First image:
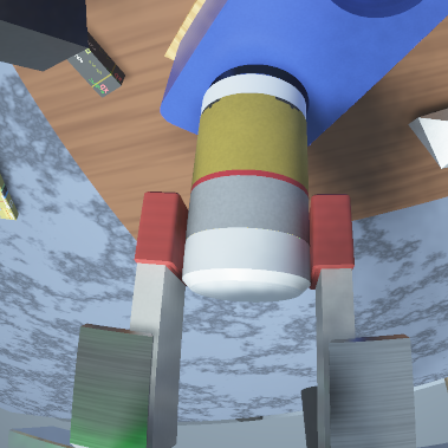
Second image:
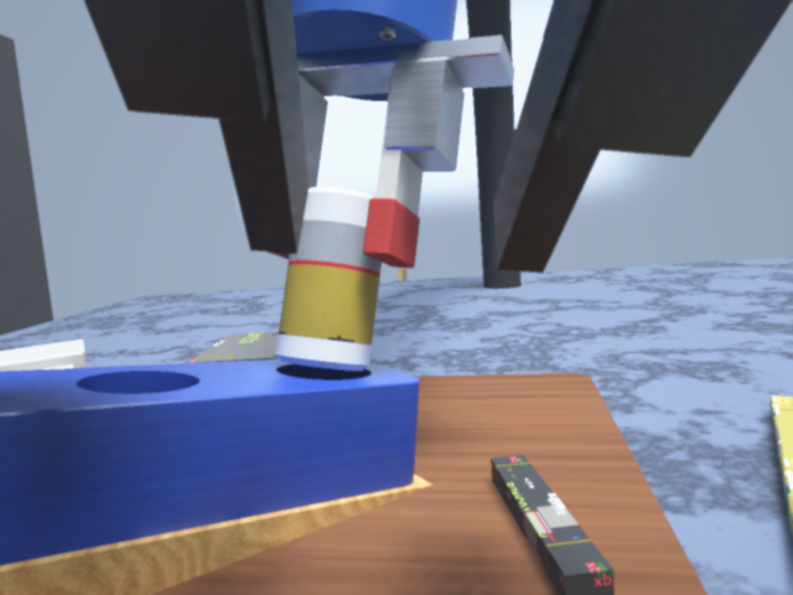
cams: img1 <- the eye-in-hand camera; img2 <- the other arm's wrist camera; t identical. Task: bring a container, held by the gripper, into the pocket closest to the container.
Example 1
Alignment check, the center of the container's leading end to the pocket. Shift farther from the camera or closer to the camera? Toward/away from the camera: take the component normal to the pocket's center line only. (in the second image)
Farther

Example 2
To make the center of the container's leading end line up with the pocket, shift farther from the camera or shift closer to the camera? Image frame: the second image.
Farther

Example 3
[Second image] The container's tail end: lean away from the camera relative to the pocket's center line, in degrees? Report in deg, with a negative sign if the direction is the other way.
+8

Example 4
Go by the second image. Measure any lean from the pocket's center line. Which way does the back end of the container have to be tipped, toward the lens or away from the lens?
Toward the lens

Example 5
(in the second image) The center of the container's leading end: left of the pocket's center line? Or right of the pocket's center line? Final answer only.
Left

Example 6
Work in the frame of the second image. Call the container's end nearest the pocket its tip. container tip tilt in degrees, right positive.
-4

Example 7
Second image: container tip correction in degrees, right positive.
4
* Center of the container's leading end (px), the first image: [254, 102]
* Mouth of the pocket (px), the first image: [257, 104]
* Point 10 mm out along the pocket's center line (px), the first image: [255, 129]
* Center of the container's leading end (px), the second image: [321, 365]
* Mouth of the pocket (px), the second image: [324, 370]
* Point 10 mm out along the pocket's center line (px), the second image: [326, 339]
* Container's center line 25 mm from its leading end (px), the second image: [332, 287]
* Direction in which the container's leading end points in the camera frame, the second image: [-0.12, 0.99, -0.11]
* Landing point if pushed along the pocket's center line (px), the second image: [321, 372]
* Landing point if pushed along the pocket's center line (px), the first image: [254, 96]
